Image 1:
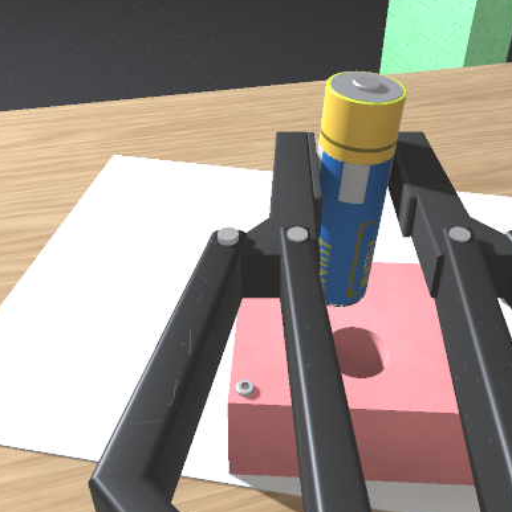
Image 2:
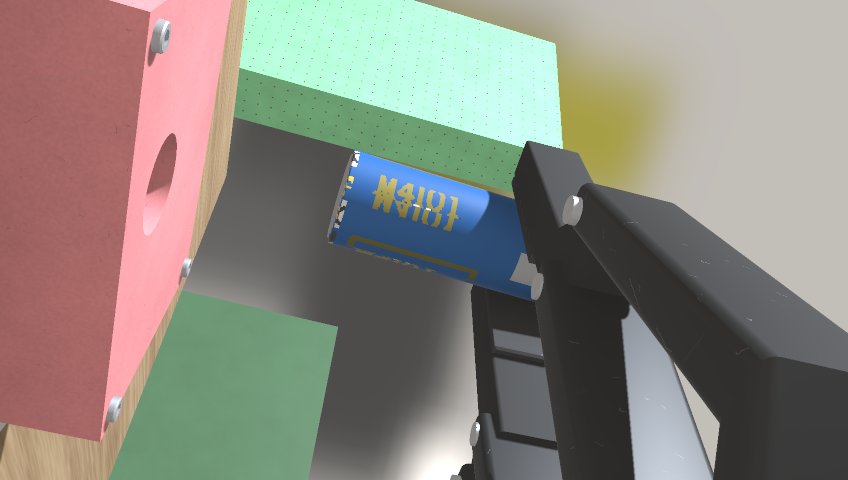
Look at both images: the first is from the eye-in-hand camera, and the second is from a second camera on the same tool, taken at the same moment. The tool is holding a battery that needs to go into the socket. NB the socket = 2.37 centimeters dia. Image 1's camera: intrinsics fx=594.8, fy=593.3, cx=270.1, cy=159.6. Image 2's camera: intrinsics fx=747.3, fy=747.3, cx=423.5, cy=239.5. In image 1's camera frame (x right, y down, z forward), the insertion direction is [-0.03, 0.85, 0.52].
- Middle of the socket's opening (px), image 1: (356, 351)
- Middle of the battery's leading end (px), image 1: (333, 284)
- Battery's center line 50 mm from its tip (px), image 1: (355, 151)
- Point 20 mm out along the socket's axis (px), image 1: (362, 312)
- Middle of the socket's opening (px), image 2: (160, 184)
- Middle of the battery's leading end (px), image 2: (339, 195)
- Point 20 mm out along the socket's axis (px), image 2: (249, 206)
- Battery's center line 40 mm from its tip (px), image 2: (510, 246)
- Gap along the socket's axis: 3.88 cm
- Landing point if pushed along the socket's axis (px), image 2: (157, 148)
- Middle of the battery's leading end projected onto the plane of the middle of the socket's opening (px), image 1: (324, 364)

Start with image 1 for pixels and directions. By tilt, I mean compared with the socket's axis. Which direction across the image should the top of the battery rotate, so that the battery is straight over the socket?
Left

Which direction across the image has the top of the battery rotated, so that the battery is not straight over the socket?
Right

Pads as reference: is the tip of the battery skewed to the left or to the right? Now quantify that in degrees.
Left, 4°

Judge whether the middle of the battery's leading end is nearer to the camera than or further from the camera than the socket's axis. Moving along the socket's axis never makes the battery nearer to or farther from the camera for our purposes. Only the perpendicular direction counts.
Nearer

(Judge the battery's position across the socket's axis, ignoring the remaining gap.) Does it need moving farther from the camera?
Yes.
